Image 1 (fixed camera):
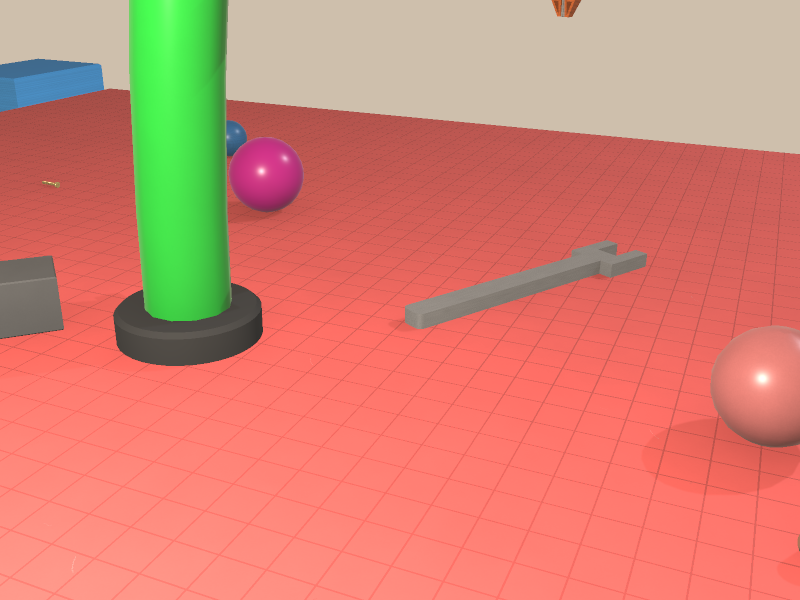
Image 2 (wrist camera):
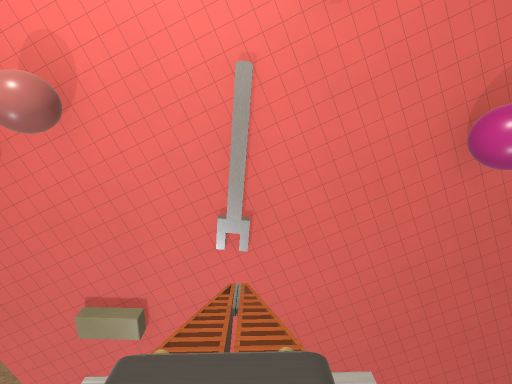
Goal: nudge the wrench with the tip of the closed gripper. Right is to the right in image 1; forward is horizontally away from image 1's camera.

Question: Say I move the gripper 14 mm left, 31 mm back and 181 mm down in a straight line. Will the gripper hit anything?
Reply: Yes.
